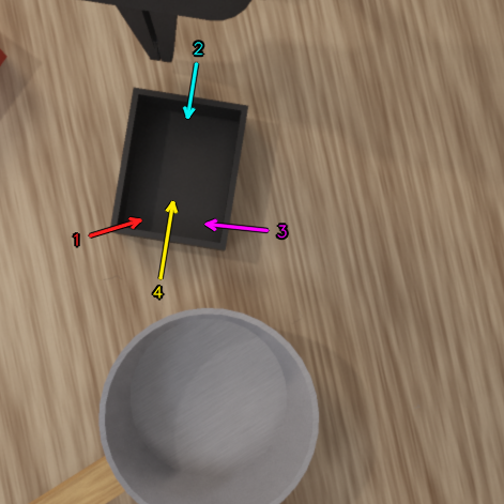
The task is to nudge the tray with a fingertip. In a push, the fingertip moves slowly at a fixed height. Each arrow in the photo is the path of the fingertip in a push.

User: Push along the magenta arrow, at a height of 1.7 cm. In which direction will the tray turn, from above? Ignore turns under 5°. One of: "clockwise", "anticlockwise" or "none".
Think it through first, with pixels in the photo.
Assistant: The push goes from (267, 230) to (206, 224).
In the photo, it goes mostly left.
The center of mass is at (180, 173).
The push's line passes below the center of mass.
Pushing left, below the center of mass, turns it clockwise.
Answer: clockwise
